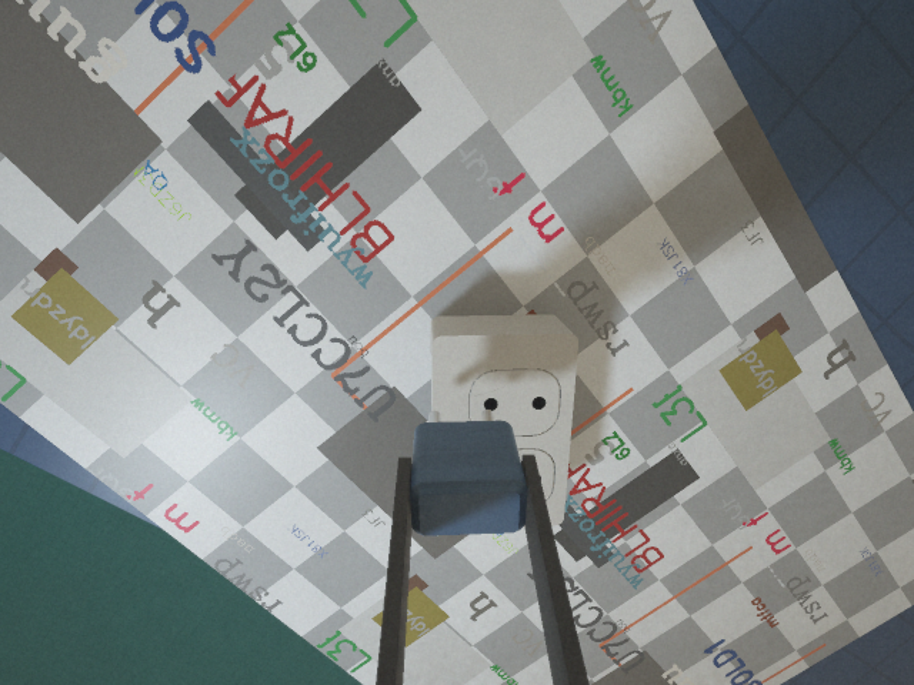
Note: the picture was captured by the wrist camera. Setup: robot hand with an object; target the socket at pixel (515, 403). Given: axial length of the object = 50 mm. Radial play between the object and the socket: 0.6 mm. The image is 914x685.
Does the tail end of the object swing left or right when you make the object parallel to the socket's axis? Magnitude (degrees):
Right, 4 deg

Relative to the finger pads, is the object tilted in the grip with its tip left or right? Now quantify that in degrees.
0 deg

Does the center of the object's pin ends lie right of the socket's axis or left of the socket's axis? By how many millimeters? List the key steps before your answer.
Tip at (461, 414), socket at (515, 403)
Gap along the axis ≈ 12.8 mm
Pushed straight in, it lands at (458, 399)
Its miss has a component of 52.9 px left
Scale that way ≈ 2.57 px/mm
Offset = 52.9 / 2.57 = 20.6 mm
Answer: Left, 20.6 mm

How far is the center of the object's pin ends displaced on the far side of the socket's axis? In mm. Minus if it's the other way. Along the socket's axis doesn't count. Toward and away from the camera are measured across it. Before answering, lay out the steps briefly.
Tip at (461, 414), socket at (515, 403)
Gap along the axis ≈ 12.8 mm
Pushed straight in, it lands at (458, 399)
Its miss has a component of 20.5 px toward the camera
Scale that way ≈ 2.33 px/mm
Offset = 20.5 / 2.33 = 8.8 mm
Answer: -8.8

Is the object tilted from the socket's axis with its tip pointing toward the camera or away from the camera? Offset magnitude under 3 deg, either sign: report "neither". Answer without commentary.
Toward

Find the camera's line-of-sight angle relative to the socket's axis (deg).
27 deg

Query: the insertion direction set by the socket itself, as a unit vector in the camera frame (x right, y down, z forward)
[-0.07, -0.31, 0.95]

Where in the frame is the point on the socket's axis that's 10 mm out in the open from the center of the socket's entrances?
(519, 415)
